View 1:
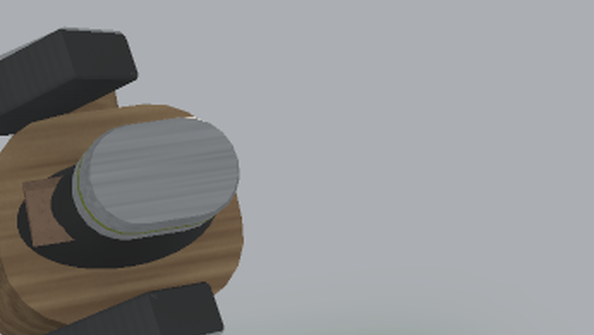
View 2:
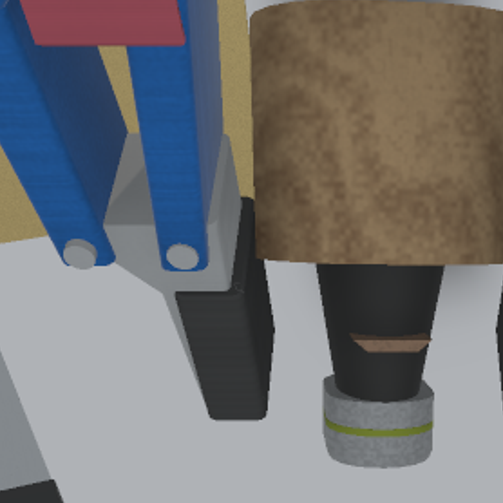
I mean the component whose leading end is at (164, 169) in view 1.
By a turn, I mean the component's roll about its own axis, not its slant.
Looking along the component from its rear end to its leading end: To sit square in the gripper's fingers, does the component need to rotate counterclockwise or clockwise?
clockwise

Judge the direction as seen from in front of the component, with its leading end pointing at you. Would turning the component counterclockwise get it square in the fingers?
yes
